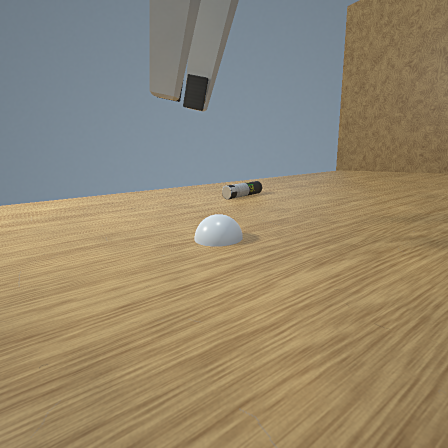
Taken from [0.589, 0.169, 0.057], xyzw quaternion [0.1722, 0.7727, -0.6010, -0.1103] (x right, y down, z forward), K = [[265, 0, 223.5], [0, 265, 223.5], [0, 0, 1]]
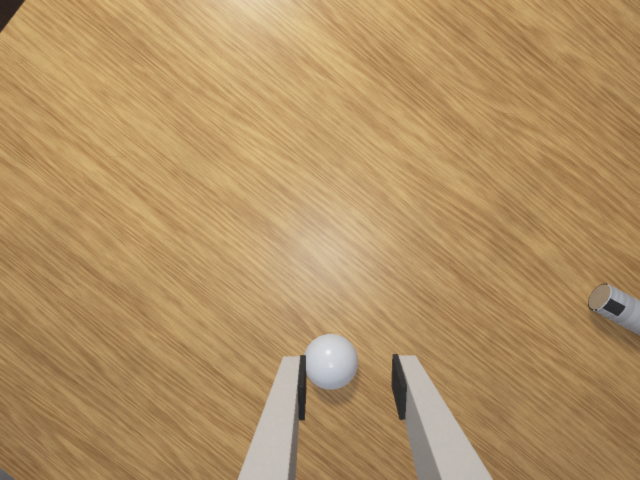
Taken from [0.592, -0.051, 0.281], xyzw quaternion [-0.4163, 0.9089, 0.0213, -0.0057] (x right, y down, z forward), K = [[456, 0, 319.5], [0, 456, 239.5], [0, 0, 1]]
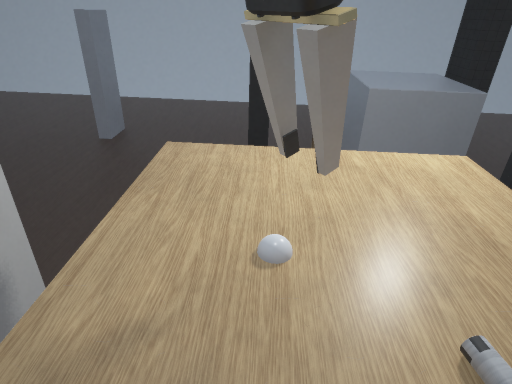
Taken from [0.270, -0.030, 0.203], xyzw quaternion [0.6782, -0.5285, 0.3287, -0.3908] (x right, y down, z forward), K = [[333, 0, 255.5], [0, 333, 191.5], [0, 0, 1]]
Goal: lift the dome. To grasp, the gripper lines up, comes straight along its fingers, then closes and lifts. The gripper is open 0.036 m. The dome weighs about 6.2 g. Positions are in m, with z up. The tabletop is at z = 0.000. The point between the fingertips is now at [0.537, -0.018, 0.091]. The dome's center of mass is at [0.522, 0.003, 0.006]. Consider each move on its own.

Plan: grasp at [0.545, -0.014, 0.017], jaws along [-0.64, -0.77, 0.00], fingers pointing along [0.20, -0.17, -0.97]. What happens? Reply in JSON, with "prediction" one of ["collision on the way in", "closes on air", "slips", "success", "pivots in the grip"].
{"prediction": "closes on air"}

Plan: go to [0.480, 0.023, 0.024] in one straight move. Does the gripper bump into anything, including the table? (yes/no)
no

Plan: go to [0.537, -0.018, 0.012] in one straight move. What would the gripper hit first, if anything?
Nothing
